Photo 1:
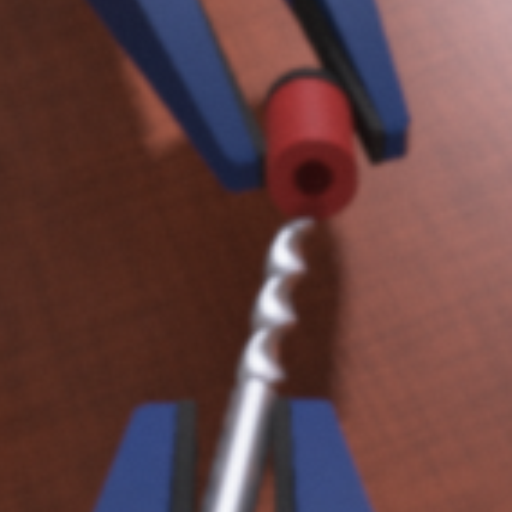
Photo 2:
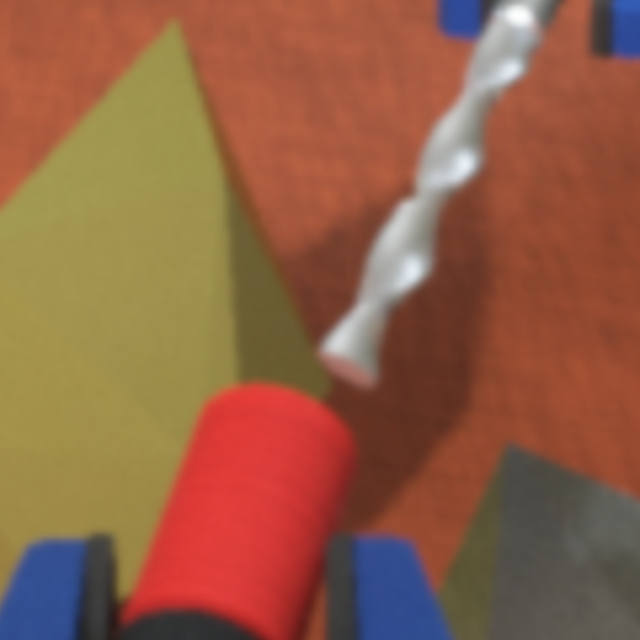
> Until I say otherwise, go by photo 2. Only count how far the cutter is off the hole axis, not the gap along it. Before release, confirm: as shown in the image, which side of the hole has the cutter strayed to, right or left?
Right

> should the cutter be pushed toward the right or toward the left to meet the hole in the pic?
toward the left

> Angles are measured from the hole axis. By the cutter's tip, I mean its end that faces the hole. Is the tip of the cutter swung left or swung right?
It's swung left.

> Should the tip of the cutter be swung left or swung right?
It should be swung right.

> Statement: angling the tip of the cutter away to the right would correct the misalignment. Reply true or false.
true

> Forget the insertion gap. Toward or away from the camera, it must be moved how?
Toward the camera

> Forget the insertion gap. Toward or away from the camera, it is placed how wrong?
Too far away from the camera

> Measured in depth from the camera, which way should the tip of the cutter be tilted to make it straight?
Toward the camera

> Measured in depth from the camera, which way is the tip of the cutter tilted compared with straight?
Away from the camera

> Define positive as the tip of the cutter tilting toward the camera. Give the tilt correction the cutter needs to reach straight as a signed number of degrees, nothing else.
4.5
